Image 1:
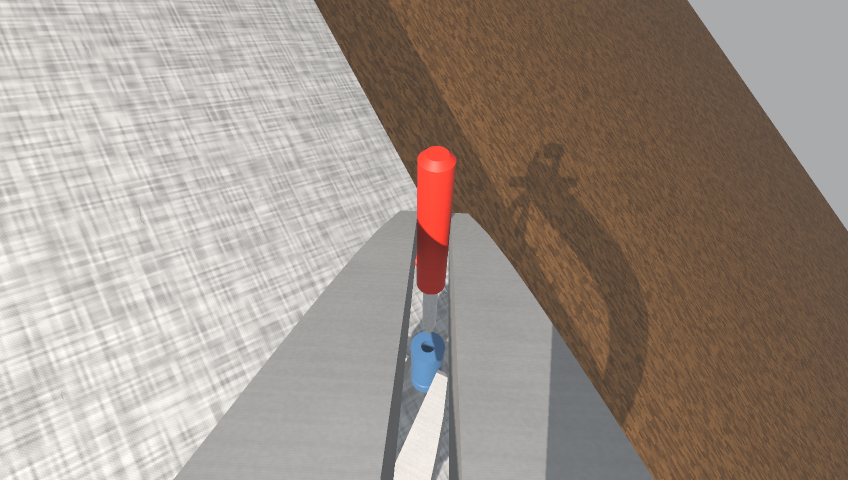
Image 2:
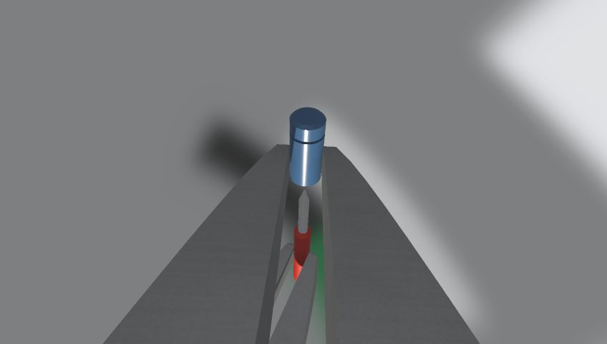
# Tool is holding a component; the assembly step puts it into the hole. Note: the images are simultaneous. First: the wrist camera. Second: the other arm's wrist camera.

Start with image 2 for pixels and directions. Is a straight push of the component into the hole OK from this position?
Yes. It's lined up and straight, so push it straight in.
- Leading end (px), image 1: (428, 334)
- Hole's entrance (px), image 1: (427, 346)
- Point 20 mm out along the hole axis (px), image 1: (428, 323)
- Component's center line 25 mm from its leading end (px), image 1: (429, 302)
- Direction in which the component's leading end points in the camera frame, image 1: [-0.02, 0.65, 0.76]
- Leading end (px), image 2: (304, 190)
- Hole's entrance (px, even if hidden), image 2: (305, 174)
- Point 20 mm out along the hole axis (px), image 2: (304, 200)
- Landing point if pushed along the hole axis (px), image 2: (305, 174)
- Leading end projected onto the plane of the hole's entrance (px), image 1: (427, 346)
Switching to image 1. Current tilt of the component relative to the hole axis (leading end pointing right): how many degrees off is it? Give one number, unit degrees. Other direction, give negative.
0
